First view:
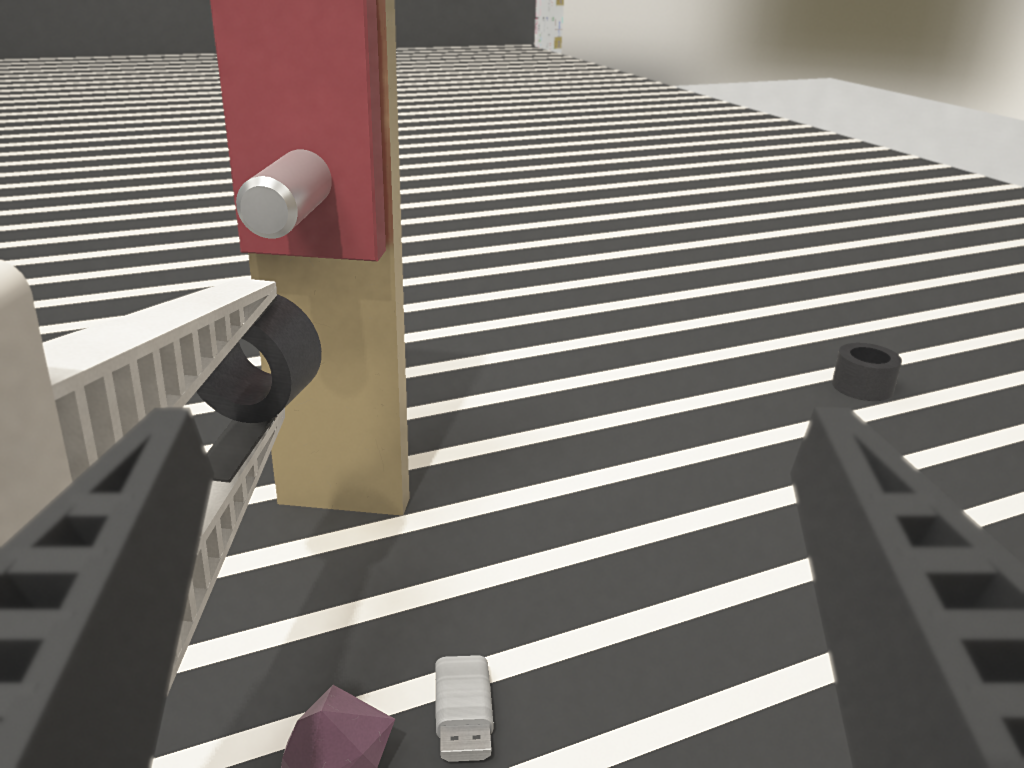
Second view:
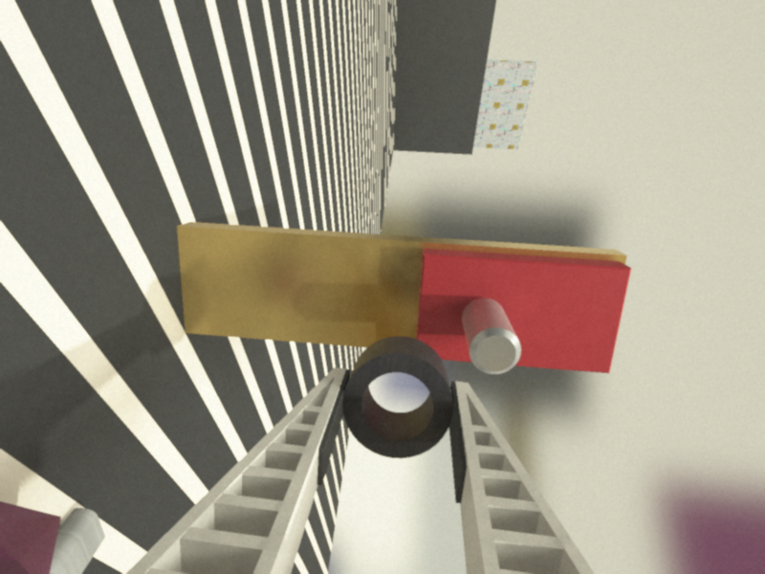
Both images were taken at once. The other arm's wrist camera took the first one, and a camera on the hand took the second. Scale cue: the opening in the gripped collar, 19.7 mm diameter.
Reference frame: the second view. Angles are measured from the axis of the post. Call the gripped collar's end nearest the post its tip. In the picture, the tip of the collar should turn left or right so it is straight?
right
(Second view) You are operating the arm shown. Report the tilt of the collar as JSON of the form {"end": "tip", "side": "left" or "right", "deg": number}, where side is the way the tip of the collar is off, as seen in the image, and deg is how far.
{"end": "tip", "side": "left", "deg": 2}
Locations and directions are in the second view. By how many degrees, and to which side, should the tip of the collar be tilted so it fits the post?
2° to the right
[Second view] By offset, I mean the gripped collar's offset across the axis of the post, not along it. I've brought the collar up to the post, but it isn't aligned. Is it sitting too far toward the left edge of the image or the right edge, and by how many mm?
The left edge, 32 mm
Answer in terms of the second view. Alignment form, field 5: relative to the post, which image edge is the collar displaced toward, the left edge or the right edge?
Left edge
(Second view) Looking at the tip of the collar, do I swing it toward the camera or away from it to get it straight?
Toward
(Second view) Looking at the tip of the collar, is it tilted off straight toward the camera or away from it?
Away
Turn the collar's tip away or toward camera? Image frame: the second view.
toward
